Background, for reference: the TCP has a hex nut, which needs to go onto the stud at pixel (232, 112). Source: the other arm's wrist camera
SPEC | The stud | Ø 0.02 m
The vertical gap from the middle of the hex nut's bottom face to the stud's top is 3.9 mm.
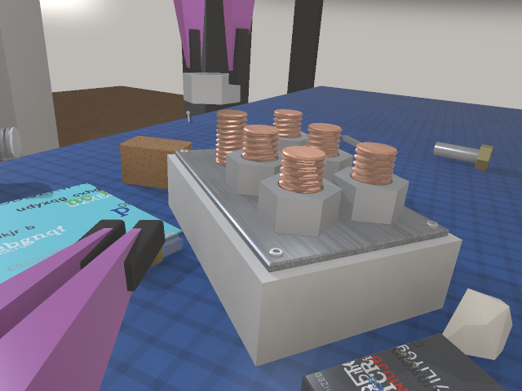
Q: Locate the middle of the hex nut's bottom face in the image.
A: (211, 101)
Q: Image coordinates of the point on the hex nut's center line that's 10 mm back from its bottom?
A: (211, 85)
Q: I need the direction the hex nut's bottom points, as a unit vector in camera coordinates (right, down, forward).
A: [-0.03, 0.94, 0.34]
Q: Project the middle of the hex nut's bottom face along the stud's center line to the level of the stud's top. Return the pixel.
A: (211, 107)
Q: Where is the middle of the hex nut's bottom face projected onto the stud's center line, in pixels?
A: (232, 106)
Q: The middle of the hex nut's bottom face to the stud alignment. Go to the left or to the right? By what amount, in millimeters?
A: 13.1 mm right
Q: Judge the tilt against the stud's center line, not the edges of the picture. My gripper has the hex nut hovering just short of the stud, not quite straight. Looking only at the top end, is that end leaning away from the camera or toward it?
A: Away from the camera.
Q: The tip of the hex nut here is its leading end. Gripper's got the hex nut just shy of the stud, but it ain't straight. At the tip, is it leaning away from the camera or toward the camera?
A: Toward
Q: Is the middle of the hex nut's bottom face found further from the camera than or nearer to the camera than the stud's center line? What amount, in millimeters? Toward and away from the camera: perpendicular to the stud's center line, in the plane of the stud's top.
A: Can't tell exactly from this view: somewhere between 3.0 mm further and 18.0 mm further. A closer look or another angle would help.
